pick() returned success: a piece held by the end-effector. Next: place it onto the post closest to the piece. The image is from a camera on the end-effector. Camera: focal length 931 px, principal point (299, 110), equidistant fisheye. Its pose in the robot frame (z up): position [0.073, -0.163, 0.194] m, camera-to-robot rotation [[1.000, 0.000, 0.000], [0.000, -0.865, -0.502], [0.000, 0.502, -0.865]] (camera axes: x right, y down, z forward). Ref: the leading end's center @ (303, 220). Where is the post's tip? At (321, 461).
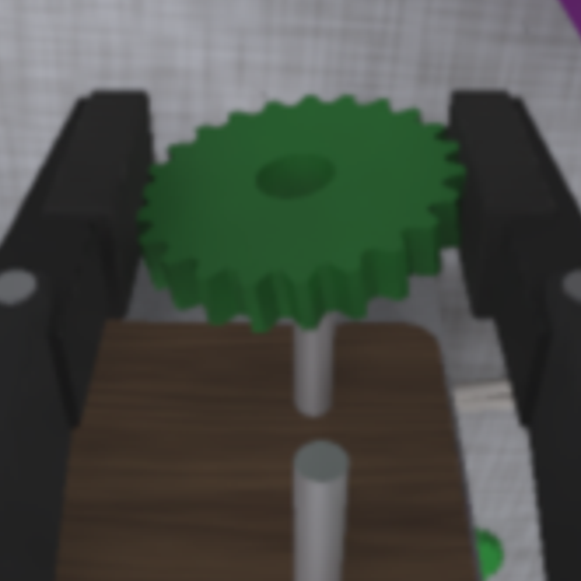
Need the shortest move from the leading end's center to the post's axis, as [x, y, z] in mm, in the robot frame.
[3.1, 0.0, 4.2]
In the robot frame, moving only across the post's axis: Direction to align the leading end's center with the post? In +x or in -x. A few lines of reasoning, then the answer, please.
Move right ≈ 3.2 mm, along [1.00, 0.00, 0.02]
Move away from the camera ≈ -4.1 mm, along [0.02, 0.00, -1.00]
x: 3.2 × 1.0 + -4.1 × 0.02 = 3.1 mm
Answer: +x
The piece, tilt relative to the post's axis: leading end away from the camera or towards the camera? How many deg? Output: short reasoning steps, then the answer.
Leading end at (303, 220)
10 mm back along its center line: (291, 158)
If it were straight, that would be at (303, 159)
The difference has a component of 0.9 px away from the camera
At about 4.23 px/mm, that's 0.9 / 4.23 = 0.2 mm
Its tail end leans asin(0.2 / 10) = 1° that way, so its leading end points towards the camera
Answer: towards, 1°
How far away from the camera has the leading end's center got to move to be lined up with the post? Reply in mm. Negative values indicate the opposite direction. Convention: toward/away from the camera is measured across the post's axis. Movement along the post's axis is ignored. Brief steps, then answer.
Leading end at (303, 220), post at (321, 461)
Gap along the axis ≈ 46.7 mm
Pushed straight on, it lands at (302, 442)
Its miss has a component of 19.1 px away from the camera
Scale that way ≈ 4.61 px/mm
Offset = 19.1 / 4.61 = 4.1 mm
Answer: -4.1
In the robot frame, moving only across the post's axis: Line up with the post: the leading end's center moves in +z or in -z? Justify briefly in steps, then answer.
Move right ≈ 3.2 mm, along [1.00, 0.00, 0.02]
Move away from the camera ≈ -4.1 mm, along [0.02, 0.00, -1.00]
z: 3.2 × 0.02 + -4.1 × -1.0 = 4.2 mm
Answer: +z
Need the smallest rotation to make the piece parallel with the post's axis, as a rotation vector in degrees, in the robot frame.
[1, 0, -9]
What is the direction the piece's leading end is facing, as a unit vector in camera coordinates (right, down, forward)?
[0.15, 0.87, 0.48]
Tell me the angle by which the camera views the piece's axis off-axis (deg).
55°
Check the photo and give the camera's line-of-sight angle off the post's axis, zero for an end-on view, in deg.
38°
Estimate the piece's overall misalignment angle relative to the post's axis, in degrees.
9°
